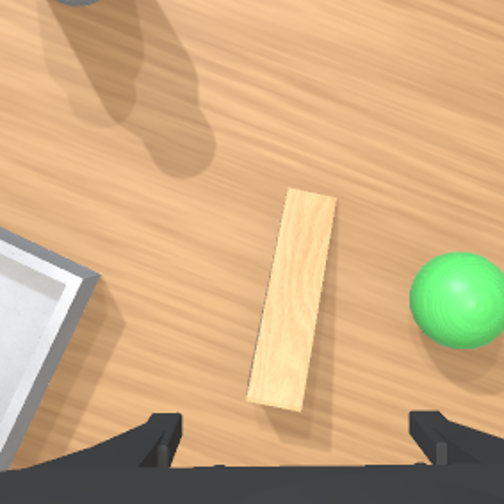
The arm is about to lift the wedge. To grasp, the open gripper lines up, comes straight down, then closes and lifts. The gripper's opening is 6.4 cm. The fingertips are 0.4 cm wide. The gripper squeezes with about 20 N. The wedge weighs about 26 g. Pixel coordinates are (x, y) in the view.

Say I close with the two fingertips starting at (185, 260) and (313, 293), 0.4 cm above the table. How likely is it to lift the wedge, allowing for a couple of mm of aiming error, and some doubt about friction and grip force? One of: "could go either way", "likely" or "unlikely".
could go either way
